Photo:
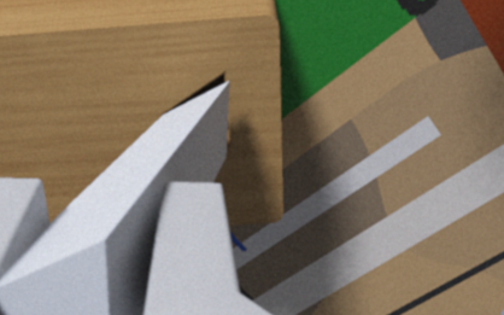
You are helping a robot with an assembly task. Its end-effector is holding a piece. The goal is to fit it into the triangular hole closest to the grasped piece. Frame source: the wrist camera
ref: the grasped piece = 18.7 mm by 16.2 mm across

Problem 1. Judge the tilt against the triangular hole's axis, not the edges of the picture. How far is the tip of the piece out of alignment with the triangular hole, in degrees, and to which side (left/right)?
8 degrees, right

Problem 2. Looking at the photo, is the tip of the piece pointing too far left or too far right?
It's pointing too far right.

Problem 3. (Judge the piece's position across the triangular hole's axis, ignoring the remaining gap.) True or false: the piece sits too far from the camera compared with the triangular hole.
False

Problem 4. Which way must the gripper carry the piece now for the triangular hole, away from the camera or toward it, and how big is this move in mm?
Away from the camera, 1.5 mm.

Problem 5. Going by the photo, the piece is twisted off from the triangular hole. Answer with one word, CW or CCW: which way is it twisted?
CW

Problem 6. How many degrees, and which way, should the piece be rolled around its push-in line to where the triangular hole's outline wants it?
6° counterclockwise.

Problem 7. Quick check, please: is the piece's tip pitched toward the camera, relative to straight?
No
